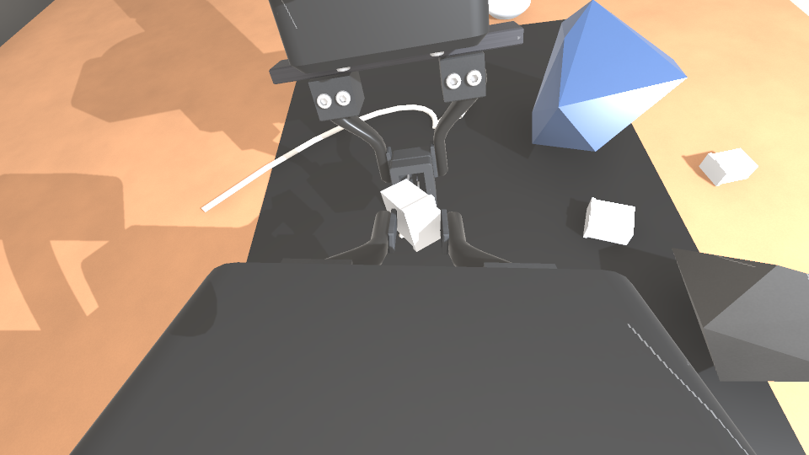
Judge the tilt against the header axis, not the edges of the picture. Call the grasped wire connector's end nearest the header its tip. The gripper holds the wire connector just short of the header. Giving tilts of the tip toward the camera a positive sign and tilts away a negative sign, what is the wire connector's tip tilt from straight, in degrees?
-5°
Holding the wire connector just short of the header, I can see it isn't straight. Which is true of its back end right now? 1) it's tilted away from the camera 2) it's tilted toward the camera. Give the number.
2
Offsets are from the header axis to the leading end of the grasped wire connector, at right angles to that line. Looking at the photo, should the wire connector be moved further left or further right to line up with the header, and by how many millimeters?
Further right, 6 mm
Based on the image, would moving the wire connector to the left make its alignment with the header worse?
Yes
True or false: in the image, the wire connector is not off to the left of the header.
False
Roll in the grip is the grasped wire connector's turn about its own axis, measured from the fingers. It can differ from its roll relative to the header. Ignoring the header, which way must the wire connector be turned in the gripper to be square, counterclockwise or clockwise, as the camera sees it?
It must be turned clockwise in the gripper.
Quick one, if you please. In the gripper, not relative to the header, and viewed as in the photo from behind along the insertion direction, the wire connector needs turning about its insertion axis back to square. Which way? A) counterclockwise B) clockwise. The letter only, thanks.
B
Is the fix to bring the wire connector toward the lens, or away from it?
Away from the lens, 9 mm.
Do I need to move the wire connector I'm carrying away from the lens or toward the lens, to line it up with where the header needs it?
I need to move it away from the lens.
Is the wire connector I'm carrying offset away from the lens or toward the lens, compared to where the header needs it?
It's offset toward the lens.
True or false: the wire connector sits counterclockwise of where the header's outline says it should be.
True.
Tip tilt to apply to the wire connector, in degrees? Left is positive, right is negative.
-29°
